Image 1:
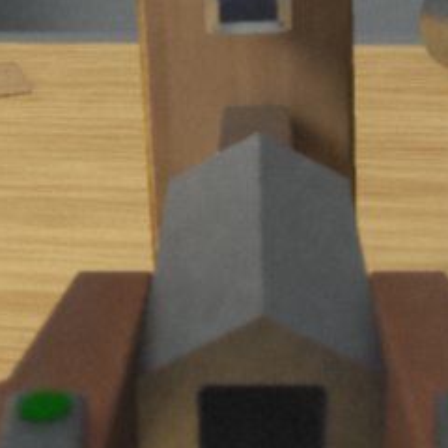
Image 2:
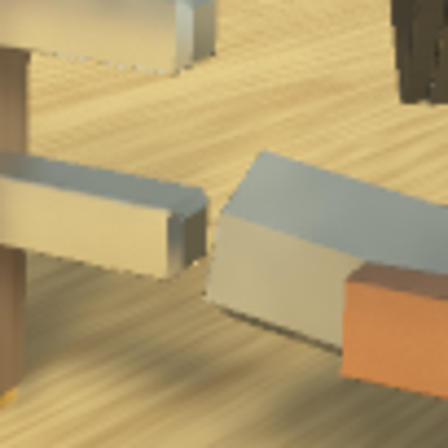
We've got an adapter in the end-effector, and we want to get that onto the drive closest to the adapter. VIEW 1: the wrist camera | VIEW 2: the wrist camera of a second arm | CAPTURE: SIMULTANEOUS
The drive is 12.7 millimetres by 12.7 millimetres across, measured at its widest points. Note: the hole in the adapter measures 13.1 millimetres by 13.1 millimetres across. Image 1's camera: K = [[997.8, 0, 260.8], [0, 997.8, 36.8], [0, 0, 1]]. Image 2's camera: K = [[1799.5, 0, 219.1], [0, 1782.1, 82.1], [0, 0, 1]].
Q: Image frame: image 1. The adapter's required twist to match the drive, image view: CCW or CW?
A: CCW
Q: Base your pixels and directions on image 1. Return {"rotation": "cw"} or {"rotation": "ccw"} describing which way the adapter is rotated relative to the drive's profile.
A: {"rotation": "cw"}
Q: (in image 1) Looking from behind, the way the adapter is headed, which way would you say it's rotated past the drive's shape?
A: Clockwise.
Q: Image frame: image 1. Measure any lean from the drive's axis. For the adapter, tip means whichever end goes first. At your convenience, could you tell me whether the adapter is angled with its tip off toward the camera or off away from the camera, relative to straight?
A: Toward
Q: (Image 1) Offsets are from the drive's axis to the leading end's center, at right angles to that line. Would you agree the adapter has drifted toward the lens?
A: Yes
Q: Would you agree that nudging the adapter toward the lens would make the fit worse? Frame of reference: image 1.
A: Yes
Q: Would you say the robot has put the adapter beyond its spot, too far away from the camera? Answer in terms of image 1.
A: No
